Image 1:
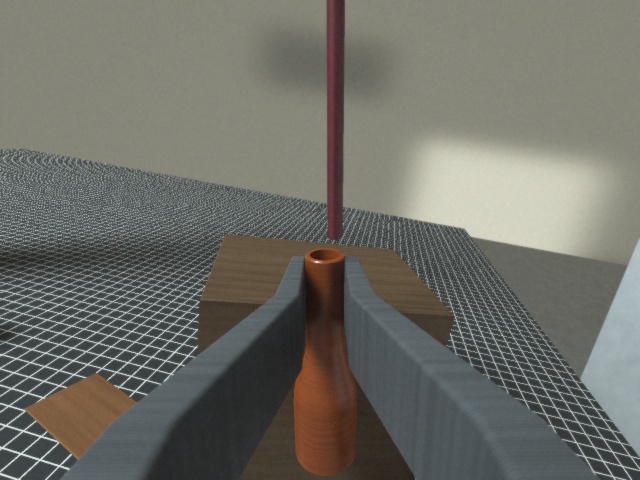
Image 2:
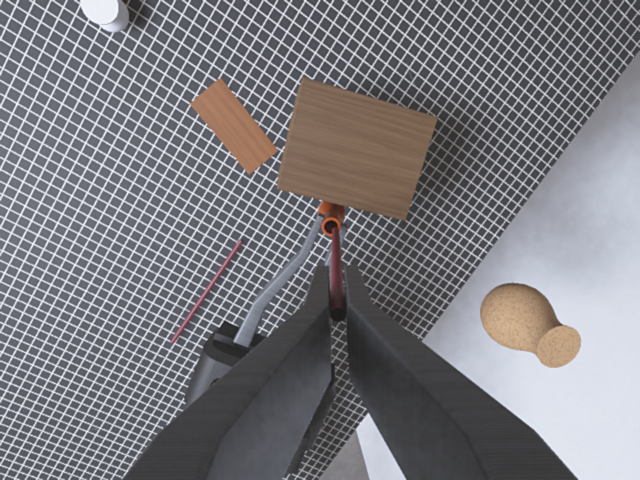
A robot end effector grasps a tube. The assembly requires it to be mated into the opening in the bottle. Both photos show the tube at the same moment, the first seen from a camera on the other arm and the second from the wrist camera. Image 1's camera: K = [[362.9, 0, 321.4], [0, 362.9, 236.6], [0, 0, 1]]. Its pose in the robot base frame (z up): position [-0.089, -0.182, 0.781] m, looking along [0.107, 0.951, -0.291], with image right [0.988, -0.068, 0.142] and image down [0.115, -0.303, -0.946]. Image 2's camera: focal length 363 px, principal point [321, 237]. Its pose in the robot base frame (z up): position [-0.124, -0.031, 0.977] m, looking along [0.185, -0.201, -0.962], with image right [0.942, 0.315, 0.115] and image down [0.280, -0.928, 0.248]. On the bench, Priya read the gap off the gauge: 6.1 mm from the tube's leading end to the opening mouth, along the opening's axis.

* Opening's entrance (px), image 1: [324, 254]
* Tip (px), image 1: [334, 237]
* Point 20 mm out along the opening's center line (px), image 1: [324, 193]
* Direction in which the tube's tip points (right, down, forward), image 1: [0.01, 0.95, 0.31]
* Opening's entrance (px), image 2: [331, 227]
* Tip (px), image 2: [335, 230]
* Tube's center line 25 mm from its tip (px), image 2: [335, 239]
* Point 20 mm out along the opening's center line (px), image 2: [331, 233]
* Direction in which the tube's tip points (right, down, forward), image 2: [0.03, -0.21, 0.98]
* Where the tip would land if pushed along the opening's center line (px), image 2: [335, 229]
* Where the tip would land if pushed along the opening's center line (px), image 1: [334, 254]
